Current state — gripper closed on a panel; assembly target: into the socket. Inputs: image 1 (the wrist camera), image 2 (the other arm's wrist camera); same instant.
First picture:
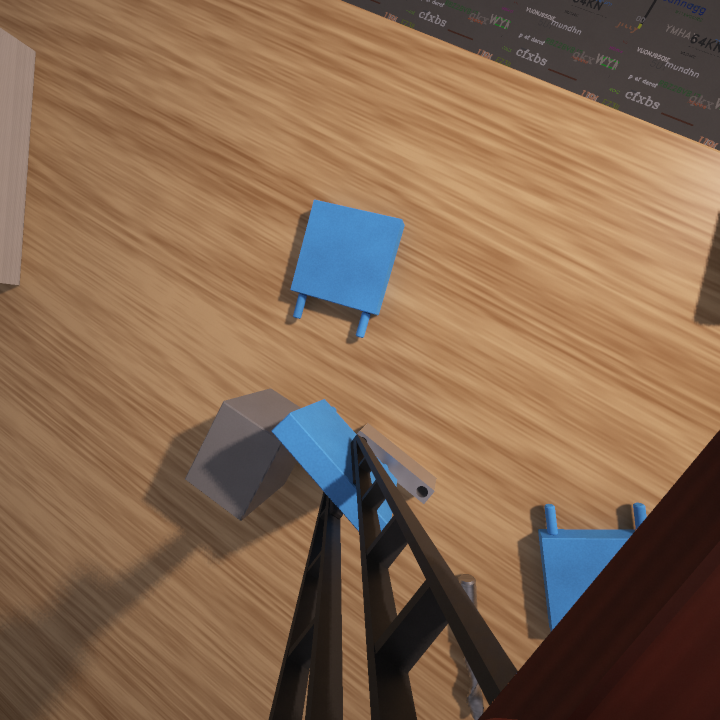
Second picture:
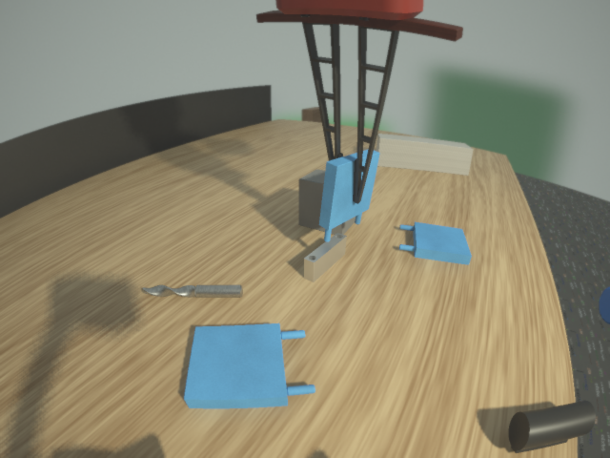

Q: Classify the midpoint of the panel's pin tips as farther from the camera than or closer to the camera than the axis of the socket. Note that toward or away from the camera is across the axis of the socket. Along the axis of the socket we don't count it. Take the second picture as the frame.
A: farther
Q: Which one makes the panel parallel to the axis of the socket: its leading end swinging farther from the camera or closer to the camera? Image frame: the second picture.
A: closer
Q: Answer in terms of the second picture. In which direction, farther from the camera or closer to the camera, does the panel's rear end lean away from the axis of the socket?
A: closer
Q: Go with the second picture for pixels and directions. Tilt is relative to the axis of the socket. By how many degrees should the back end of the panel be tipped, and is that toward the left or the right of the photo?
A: 4°, toward the left.
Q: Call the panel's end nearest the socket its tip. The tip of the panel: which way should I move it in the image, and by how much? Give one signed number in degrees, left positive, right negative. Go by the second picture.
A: -4°
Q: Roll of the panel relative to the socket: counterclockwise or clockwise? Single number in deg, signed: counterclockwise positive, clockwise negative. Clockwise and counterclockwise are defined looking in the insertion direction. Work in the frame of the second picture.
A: -10
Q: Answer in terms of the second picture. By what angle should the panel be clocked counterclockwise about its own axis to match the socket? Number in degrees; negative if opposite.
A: 10
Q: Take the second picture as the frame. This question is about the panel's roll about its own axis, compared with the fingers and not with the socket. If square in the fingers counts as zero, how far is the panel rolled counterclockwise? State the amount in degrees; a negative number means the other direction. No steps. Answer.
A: -10
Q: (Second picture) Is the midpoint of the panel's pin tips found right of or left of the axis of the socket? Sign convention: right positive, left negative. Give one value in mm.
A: 12
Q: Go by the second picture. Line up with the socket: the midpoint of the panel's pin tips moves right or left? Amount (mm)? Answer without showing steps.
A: 12 mm left
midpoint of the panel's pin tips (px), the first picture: (357, 439)
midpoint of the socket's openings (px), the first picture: (391, 466)
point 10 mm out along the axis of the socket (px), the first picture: (387, 473)
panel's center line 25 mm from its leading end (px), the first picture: (349, 450)
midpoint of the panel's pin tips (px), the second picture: (342, 231)
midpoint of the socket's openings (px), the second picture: (326, 246)
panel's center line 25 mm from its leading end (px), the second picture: (347, 204)
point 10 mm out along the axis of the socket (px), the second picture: (327, 234)
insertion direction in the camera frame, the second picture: [-0.01, 0.88, 0.48]
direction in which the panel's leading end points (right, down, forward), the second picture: [-0.07, 0.82, 0.57]
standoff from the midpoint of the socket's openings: 4 mm
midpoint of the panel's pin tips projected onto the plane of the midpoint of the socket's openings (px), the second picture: (342, 235)
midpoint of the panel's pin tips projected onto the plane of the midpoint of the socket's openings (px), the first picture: (359, 437)
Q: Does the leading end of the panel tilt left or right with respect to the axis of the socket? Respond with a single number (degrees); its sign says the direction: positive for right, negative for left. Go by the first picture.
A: -6
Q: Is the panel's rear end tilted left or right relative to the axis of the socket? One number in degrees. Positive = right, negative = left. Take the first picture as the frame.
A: 6
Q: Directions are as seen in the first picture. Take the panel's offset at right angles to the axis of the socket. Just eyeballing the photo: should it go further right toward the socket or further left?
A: It should go further right.
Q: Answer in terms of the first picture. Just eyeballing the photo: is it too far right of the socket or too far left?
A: It's too far left.
